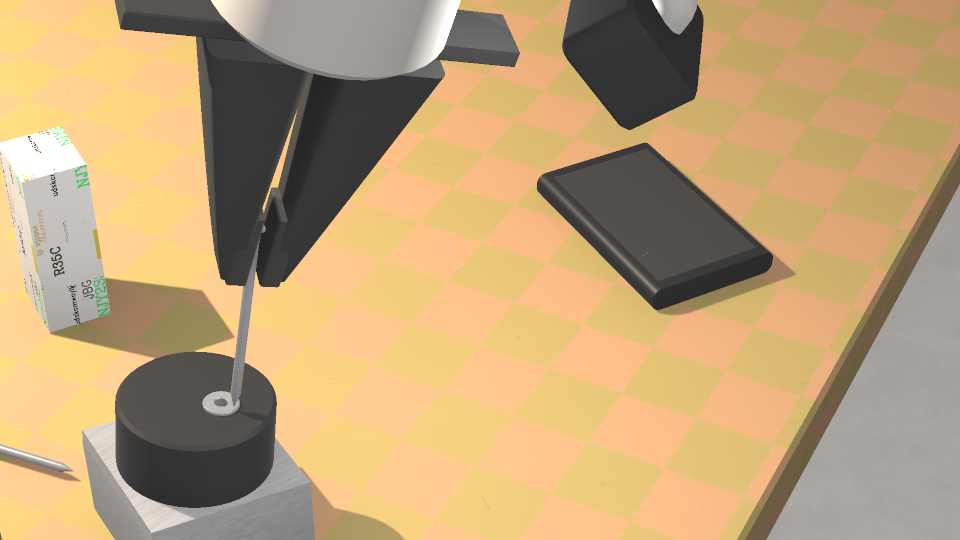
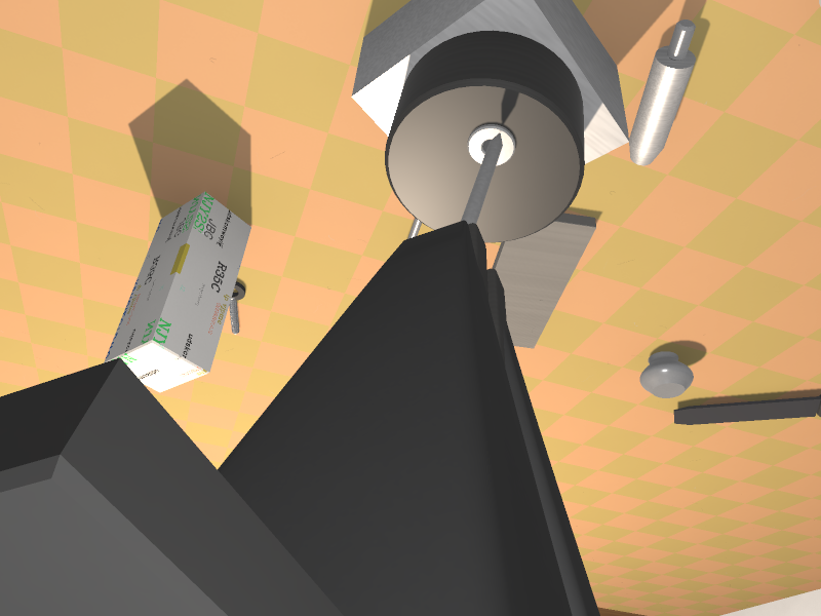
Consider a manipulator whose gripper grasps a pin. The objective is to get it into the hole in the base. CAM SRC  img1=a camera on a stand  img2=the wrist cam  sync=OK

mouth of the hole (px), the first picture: (221,401)
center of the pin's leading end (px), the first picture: (234,405)
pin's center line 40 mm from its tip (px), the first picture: (247,299)
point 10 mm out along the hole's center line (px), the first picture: (222,377)
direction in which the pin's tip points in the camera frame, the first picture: [-0.16, 0.88, 0.45]
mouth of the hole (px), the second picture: (491,147)
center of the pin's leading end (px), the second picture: (499,133)
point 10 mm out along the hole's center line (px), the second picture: (487,171)
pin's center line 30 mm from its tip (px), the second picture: (474,205)
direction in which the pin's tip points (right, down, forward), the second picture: [0.27, -0.69, 0.67]
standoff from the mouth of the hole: 0.6 mm
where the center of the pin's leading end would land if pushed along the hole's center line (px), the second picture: (499,132)
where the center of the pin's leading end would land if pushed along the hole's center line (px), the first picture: (234,407)
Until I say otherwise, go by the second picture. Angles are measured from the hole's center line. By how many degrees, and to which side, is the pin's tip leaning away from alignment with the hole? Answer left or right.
7 degrees, right
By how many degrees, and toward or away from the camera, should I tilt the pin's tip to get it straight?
3 degrees, toward the camera.
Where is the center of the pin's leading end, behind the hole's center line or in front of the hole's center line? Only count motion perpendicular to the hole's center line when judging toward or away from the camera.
in front
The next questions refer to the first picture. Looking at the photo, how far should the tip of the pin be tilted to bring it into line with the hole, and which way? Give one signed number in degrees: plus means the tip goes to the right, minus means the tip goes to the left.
4°
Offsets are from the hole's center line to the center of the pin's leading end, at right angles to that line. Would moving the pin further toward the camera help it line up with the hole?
No
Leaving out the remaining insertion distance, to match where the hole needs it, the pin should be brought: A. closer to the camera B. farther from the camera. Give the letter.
B
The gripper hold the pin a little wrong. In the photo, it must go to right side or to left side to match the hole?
Left side
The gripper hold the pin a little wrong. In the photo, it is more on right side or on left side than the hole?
Right side
